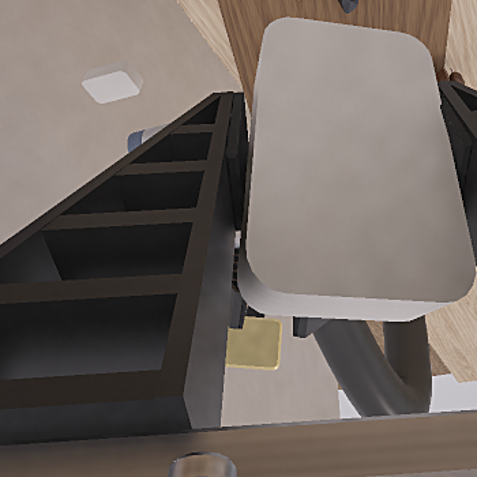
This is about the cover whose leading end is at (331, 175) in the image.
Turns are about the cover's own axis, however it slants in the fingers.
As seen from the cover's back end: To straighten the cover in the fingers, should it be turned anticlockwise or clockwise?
anticlockwise

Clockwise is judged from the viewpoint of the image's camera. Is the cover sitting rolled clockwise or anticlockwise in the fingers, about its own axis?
clockwise
